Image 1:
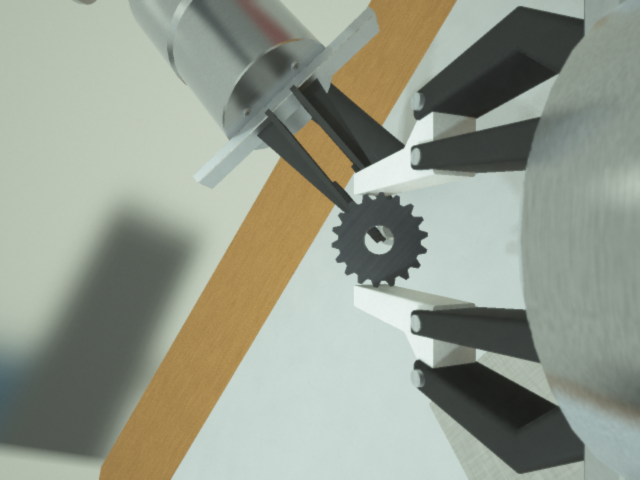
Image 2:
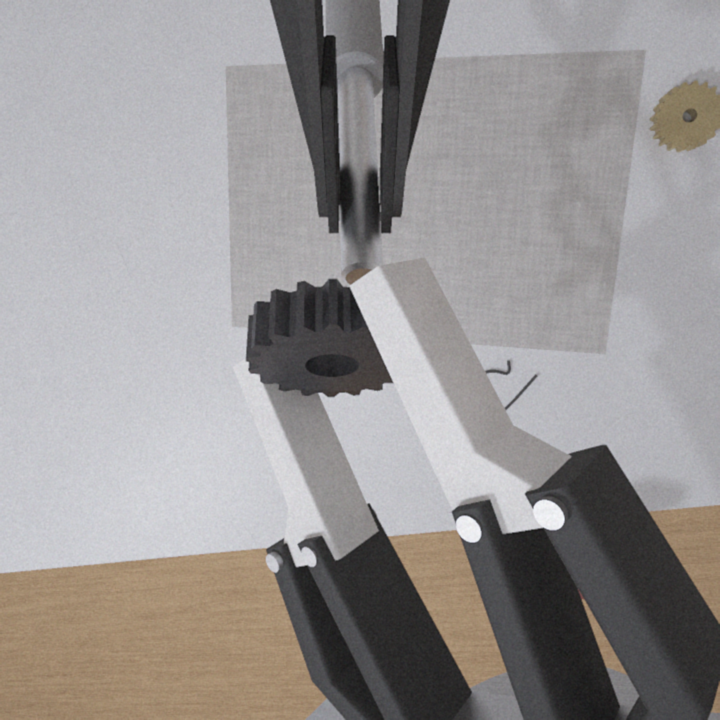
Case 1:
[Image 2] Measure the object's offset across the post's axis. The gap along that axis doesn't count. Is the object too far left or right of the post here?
left

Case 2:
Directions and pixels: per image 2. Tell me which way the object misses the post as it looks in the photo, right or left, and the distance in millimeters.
Left, 7.0 millimeters
